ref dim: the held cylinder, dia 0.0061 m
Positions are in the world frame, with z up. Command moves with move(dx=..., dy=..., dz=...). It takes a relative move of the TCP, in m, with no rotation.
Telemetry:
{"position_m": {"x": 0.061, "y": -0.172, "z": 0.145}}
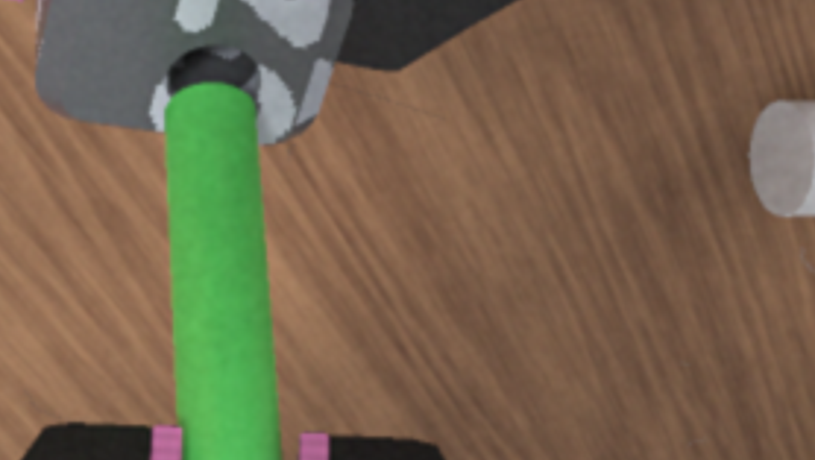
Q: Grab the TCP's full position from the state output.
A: {"x": 0.061, "y": -0.172, "z": 0.145}
